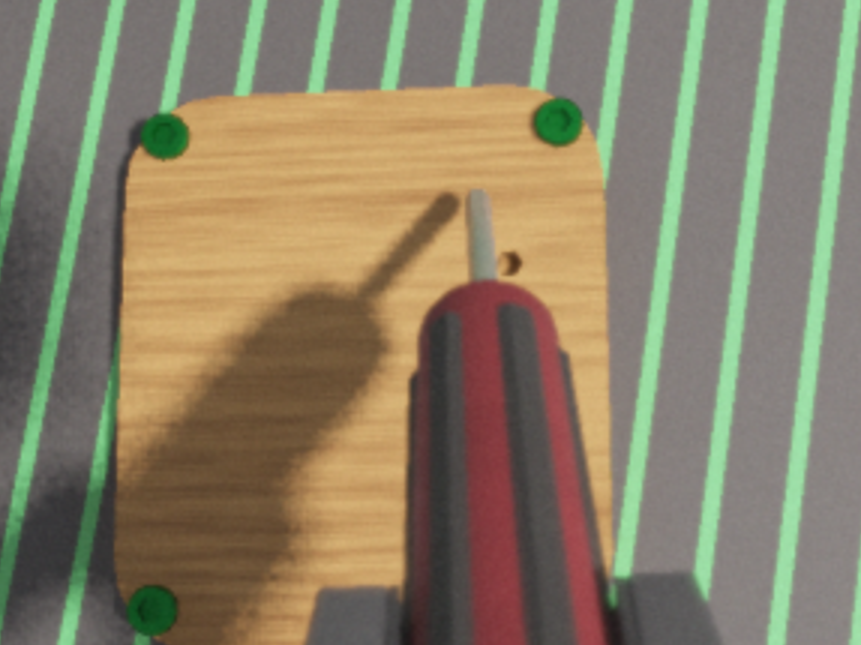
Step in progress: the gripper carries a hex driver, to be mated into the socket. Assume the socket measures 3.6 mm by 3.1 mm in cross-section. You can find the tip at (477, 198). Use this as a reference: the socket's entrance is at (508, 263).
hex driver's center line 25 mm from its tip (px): (483, 276)
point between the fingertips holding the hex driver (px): (508, 639)
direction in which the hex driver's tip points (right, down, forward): [-0.03, -0.36, 0.93]
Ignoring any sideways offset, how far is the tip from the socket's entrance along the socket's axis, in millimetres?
Can't tell exactly when looking along the axis: probably 2 to 26 mm. A look from the side would settle it.
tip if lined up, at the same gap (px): (502, 252)
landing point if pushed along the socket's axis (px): (484, 211)
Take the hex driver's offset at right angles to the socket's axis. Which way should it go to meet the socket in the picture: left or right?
Right
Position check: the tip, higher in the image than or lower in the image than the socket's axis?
higher
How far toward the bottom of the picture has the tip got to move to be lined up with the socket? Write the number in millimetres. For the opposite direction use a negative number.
7
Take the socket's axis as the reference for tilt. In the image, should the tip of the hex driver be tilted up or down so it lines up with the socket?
down
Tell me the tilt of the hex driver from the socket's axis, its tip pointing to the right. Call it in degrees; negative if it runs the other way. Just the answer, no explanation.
-7
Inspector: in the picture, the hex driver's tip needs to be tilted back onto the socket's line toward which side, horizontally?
Right
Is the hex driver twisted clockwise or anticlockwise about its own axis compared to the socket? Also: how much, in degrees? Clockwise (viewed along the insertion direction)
Hard to tell from this view: somewhere between 9° clockwise and 19° anticlockwise. A closer look or another angle would help.
